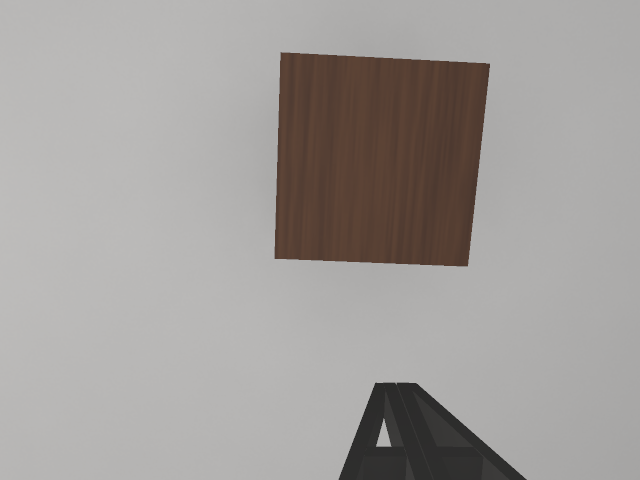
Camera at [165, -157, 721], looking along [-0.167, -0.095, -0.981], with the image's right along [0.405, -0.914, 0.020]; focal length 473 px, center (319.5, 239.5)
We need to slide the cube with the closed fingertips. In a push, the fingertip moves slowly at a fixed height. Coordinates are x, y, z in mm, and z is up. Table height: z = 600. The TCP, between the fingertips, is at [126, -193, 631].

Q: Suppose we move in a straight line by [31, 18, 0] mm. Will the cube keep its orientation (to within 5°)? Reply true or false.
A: true

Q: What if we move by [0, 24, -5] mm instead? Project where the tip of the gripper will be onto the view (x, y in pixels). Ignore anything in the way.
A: [291, 344]

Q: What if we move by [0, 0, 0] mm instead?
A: [394, 397]

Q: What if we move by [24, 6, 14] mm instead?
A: [438, 305]

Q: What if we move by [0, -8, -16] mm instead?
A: [413, 373]

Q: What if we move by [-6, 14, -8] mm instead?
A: [321, 377]
